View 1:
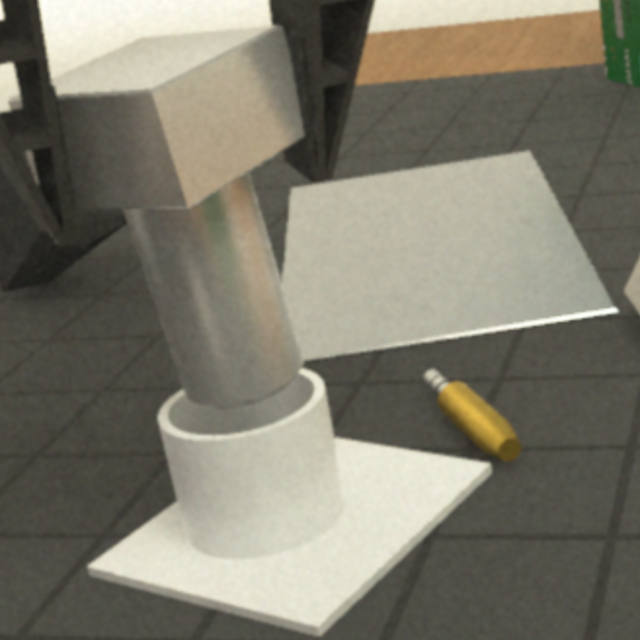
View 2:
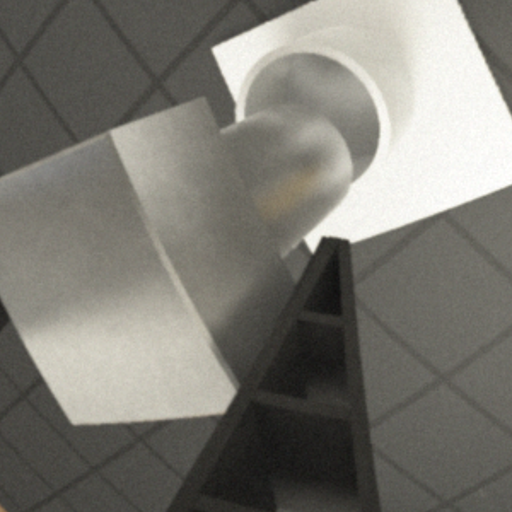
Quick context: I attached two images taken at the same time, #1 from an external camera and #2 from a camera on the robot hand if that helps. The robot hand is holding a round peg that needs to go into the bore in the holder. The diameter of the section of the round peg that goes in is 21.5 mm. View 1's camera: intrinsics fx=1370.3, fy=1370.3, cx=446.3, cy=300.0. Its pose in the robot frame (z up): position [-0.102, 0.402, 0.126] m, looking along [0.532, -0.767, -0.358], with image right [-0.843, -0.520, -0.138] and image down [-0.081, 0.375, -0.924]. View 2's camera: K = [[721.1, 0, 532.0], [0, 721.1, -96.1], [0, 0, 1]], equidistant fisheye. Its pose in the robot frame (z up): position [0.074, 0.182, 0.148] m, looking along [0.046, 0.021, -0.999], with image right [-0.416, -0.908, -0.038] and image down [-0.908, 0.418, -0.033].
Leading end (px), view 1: (246,383)
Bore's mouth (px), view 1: (241,400)
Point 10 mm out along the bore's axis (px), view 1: (230,350)
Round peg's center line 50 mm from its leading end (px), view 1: (162,114)
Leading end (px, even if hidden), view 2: (300,159)
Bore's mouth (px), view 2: (310,123)
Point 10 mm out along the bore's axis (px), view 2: (290,138)
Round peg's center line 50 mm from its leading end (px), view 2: (128,272)
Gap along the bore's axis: 5.3 mm
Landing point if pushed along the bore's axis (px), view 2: (309,151)
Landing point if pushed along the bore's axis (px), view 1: (252,410)

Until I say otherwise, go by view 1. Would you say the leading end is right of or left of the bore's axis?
Right

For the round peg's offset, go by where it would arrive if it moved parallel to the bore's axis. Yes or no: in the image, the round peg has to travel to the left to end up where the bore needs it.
Yes

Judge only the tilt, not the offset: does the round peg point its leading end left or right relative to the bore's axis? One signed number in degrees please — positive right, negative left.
+5

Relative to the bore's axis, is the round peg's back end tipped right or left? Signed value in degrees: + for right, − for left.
-5

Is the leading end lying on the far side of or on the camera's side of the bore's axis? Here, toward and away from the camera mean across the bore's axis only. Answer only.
Camera's side

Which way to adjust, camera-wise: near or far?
Far.
